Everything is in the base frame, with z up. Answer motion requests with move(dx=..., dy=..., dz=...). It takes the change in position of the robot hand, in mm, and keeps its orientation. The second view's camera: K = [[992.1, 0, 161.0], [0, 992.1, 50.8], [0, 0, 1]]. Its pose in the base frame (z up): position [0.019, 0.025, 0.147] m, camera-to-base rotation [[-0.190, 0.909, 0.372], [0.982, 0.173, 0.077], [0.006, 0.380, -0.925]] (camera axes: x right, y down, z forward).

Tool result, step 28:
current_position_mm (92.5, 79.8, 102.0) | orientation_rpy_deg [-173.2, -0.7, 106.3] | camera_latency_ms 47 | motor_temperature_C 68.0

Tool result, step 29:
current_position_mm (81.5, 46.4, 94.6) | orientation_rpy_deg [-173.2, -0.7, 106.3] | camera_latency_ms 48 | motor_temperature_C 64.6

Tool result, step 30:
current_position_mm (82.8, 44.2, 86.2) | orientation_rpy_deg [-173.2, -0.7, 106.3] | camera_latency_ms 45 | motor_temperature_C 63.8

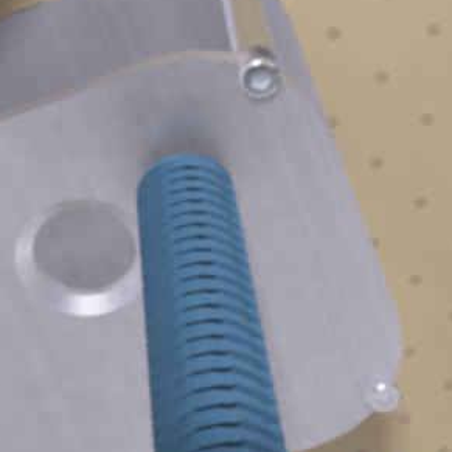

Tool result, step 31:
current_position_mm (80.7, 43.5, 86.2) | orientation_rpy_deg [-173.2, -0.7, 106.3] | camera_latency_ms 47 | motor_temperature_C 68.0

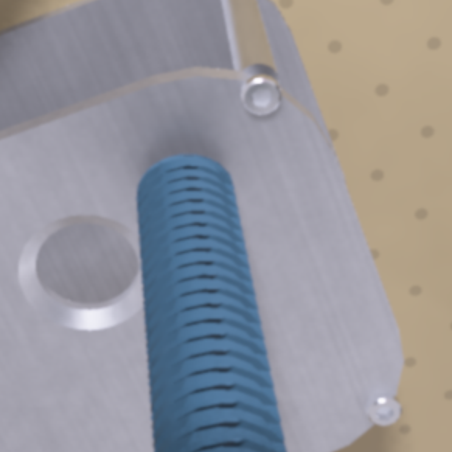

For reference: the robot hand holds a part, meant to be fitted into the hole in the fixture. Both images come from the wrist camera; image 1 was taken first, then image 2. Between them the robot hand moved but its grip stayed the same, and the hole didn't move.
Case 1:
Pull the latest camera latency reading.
47 ms
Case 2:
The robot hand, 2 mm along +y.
move(dx=0.0, dy=2.0, dz=0.0)
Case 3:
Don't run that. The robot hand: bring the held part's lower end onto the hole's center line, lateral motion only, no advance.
move(dx=15.1, dy=-9.4, dz=0.0)
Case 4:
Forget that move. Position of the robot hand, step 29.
(81.5, 46.4, 94.6)
